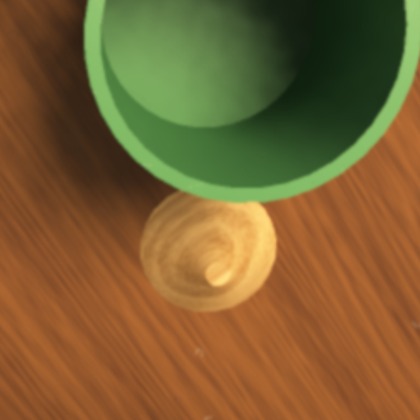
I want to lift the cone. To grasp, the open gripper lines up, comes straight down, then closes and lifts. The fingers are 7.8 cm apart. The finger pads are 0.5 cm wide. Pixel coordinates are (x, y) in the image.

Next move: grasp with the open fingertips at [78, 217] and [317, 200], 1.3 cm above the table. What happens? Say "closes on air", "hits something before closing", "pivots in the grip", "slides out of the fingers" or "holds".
closes on air
